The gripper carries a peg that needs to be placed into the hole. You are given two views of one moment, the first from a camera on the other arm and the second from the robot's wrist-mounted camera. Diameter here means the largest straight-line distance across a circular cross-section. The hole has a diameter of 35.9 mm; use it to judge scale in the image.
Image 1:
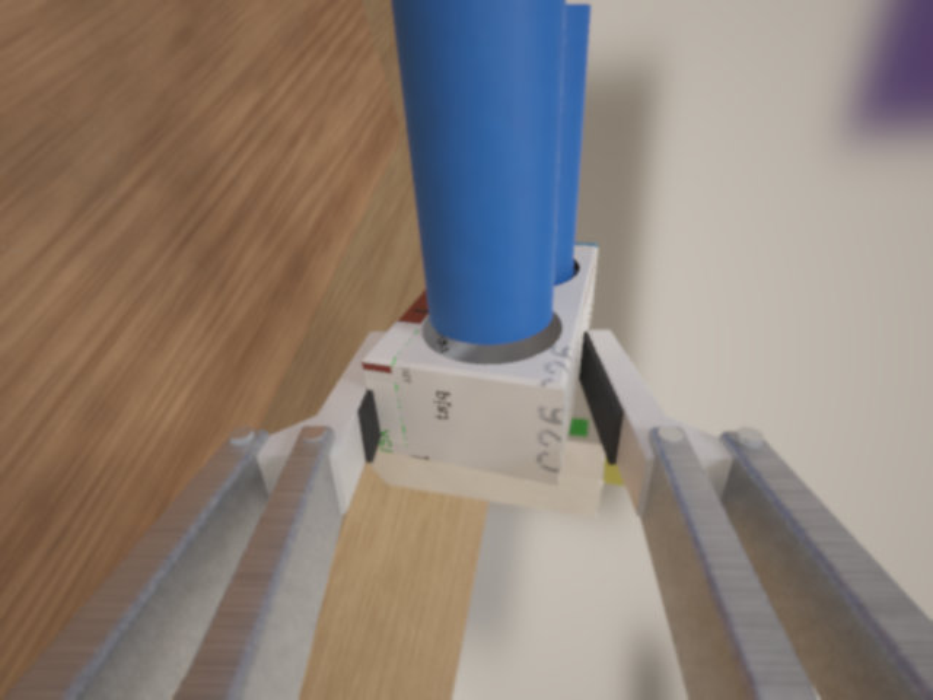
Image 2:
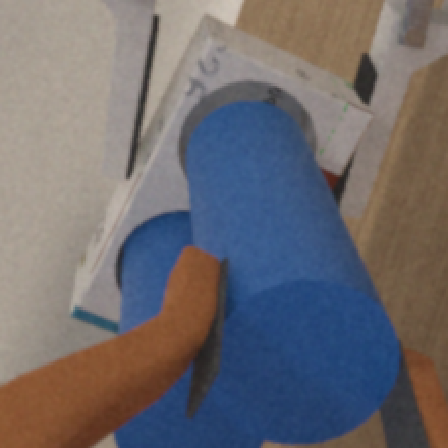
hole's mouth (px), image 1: (491, 325)
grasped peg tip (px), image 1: (490, 312)
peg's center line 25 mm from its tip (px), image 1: (486, 214)
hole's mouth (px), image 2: (247, 147)
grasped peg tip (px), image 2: (247, 159)
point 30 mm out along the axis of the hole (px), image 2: (259, 194)
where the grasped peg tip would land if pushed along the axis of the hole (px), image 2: (246, 155)
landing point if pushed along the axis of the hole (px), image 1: (490, 321)
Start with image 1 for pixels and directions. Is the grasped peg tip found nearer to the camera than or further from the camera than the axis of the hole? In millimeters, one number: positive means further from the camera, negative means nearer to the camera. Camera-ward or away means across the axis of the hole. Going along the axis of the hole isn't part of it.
2
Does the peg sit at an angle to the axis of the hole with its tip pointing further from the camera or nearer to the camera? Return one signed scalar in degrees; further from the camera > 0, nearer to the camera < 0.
0
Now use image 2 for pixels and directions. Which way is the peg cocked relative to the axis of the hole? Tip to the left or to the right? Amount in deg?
0 degrees
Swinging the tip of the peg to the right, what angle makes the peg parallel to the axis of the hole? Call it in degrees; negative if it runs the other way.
0
